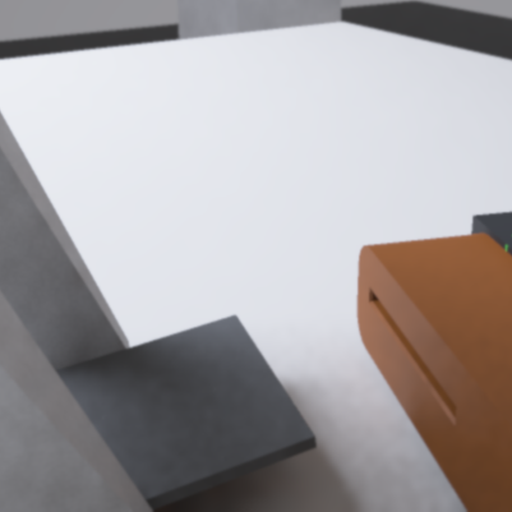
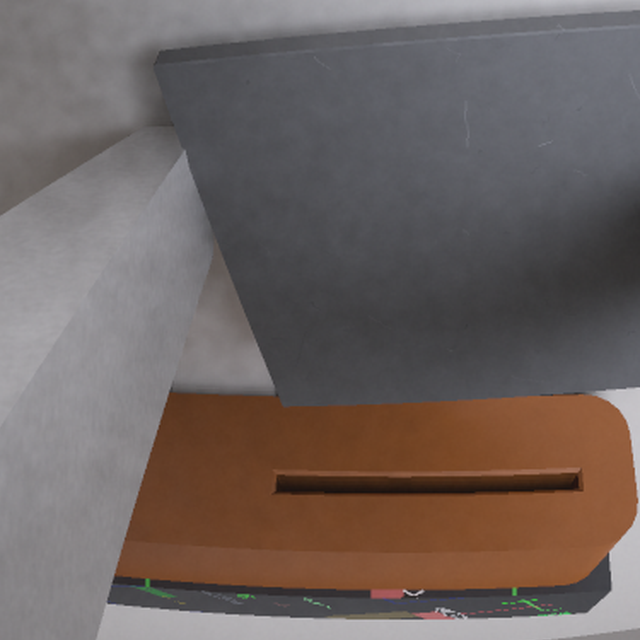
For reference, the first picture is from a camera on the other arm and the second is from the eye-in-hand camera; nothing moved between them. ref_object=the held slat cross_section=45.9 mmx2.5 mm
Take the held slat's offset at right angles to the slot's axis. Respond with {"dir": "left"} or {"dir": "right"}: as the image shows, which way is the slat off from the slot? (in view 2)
{"dir": "right"}
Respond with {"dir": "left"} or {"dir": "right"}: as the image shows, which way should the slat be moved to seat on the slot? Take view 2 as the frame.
{"dir": "left"}
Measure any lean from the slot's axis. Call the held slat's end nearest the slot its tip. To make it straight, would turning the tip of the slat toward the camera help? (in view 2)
No
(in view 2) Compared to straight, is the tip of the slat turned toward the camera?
Yes
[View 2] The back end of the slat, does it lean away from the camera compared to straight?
Yes
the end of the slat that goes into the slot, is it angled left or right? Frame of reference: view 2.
right
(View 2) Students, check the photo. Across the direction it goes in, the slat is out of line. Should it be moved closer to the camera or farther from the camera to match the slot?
Closer
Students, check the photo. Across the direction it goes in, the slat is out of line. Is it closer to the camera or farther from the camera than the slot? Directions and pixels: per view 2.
Farther
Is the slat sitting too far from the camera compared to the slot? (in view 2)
Yes
